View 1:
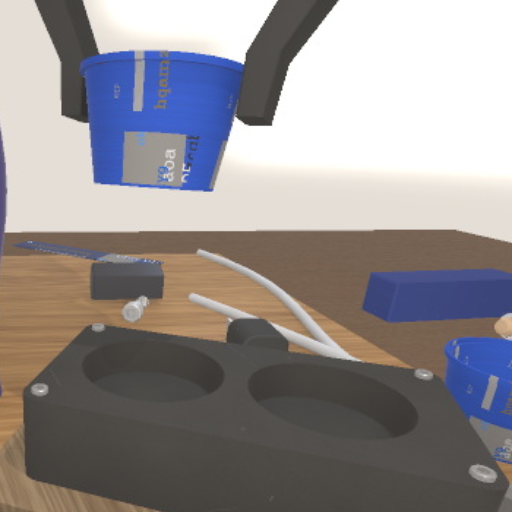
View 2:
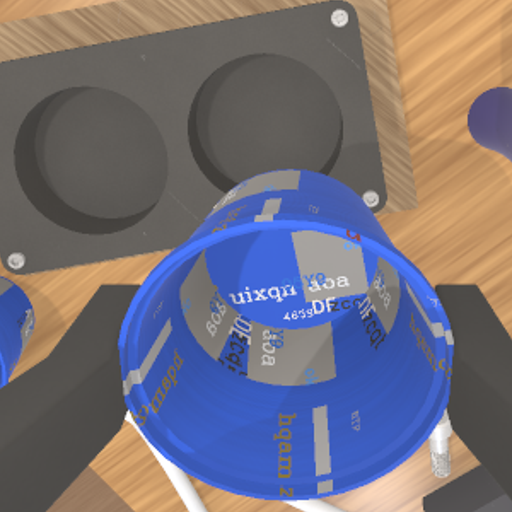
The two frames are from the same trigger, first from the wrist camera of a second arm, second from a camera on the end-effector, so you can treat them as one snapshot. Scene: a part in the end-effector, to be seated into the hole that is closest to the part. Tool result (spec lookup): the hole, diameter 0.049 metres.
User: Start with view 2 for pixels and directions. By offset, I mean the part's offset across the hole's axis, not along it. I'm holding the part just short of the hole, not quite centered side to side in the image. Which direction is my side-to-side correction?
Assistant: Leftward.
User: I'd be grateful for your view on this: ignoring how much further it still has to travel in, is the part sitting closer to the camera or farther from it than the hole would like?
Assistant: farther
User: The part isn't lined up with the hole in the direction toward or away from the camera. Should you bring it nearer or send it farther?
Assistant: Nearer
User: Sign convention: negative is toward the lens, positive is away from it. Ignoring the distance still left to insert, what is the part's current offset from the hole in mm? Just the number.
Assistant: 11.0
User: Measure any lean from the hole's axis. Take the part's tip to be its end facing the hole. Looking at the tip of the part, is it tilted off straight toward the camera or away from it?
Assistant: Toward
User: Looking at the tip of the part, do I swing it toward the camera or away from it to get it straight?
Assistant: Away
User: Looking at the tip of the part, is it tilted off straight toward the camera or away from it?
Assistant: Toward
